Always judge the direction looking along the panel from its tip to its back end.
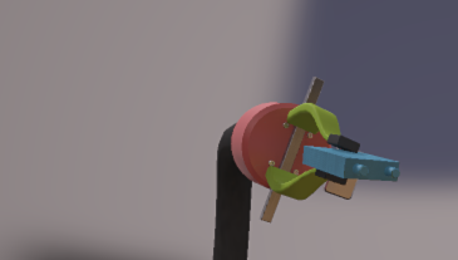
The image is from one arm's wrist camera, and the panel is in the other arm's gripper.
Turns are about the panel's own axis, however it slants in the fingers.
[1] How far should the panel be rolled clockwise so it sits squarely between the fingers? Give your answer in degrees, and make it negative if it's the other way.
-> +17
